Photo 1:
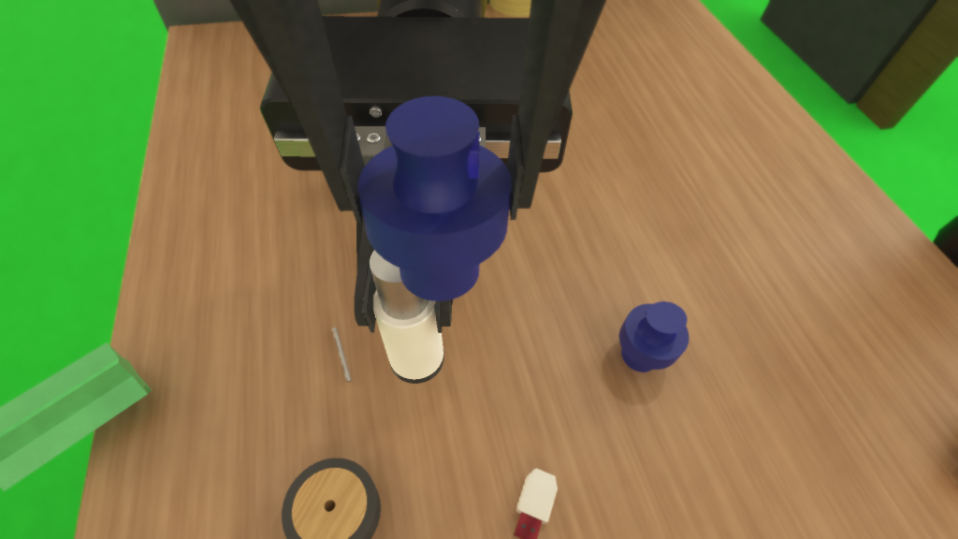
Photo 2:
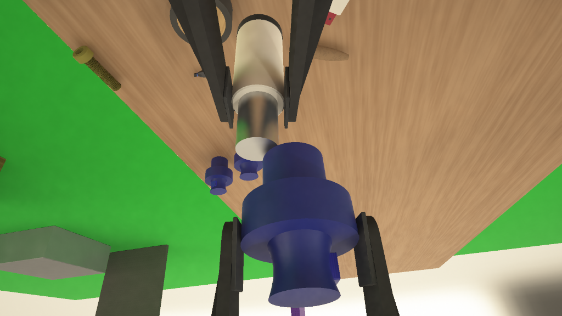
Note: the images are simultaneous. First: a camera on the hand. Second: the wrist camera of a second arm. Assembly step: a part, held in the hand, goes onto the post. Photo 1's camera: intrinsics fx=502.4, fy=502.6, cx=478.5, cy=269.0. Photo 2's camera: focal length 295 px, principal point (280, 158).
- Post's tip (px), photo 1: (396, 260)
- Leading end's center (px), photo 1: (439, 270)
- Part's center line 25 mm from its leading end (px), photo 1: (436, 210)
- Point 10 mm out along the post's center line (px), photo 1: (392, 240)
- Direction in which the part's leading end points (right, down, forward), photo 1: [-0.03, 0.66, 0.75]
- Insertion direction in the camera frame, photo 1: [-0.01, 0.58, 0.82]
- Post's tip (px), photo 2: (257, 149)
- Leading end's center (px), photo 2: (292, 161)
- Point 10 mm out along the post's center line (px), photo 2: (256, 171)
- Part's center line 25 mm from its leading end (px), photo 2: (297, 217)
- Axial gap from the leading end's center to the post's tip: 2.1 mm
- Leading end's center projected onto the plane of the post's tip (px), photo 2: (292, 156)
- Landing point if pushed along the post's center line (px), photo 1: (440, 274)

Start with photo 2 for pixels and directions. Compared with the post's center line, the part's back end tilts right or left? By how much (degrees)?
1 degree right

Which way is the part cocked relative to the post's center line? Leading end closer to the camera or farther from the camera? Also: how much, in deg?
6 degrees farther

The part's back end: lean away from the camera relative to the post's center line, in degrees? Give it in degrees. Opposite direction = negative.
-6

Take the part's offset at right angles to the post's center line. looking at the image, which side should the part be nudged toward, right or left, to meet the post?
left

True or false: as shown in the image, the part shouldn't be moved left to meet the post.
False

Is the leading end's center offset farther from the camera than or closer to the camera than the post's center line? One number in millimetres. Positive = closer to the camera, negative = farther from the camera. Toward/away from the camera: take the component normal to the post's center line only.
-5.6

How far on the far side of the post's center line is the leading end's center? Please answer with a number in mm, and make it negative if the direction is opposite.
5.6
